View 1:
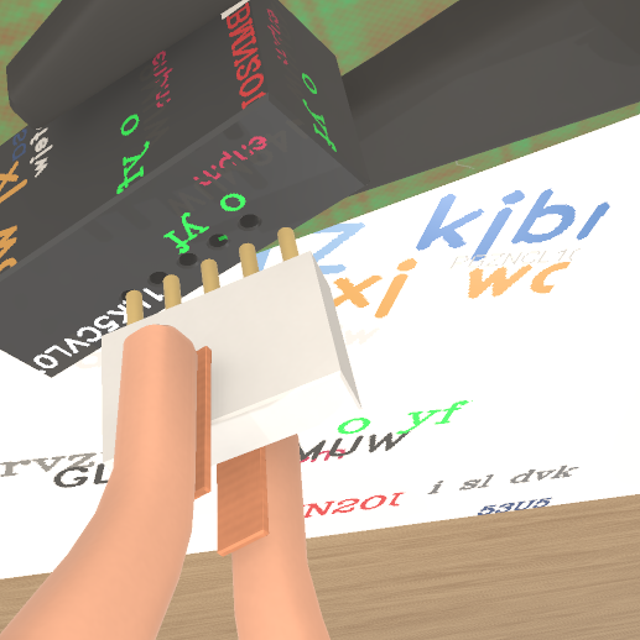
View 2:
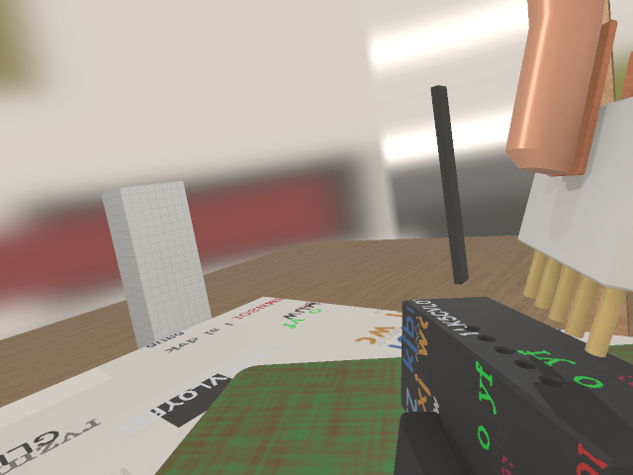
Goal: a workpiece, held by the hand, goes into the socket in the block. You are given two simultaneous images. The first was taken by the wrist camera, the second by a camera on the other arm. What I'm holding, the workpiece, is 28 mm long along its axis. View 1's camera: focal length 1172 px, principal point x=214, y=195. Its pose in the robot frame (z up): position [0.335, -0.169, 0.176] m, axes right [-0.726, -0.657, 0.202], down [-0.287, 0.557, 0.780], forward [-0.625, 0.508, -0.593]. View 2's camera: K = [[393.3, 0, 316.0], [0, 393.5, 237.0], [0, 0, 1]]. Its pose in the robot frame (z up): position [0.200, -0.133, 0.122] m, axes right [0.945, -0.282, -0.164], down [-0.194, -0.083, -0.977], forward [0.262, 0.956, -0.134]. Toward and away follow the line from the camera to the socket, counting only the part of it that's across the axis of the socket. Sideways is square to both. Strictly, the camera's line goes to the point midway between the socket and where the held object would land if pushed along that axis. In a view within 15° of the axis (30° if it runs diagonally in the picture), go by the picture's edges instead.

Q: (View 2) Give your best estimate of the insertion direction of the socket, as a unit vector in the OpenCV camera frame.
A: [0.01, 0.99, 0.11]
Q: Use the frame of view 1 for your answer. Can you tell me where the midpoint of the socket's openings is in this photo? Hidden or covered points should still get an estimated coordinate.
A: x=188, y=261
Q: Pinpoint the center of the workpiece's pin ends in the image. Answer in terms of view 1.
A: x=208, y=265
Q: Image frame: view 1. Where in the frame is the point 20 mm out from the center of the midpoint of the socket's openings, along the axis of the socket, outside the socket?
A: x=203, y=389
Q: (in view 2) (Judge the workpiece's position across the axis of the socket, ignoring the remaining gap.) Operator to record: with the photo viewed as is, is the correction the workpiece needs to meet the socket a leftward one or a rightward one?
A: Leftward
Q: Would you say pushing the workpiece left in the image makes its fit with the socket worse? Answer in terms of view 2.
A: No
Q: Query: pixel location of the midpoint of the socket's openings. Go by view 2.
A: x=505, y=350
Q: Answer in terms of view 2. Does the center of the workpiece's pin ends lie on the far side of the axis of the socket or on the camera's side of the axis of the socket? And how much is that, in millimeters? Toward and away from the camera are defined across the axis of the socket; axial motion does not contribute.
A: 2.4 mm to the camera's side
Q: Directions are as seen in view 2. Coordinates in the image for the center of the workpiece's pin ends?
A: x=556, y=319
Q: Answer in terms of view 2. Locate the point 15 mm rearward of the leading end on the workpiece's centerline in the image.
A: x=587, y=214
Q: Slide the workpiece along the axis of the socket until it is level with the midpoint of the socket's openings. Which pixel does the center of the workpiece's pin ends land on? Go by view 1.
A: x=203, y=225
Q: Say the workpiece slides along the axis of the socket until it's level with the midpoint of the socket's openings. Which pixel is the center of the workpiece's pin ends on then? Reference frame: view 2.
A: x=553, y=364
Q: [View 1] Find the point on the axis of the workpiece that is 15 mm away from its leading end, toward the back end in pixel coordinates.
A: x=220, y=349
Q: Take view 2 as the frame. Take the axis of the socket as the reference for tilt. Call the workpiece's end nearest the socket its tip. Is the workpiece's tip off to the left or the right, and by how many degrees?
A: The left, 11°
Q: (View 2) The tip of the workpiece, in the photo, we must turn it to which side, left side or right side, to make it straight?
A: right
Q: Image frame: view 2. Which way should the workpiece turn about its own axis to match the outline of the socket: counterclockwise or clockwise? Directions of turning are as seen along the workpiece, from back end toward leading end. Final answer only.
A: counterclockwise
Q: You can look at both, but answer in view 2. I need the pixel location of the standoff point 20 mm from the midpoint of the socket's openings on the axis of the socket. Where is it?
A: x=510, y=221
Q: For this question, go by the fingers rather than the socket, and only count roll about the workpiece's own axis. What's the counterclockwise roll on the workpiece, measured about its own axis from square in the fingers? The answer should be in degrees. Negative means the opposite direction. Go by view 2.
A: -16
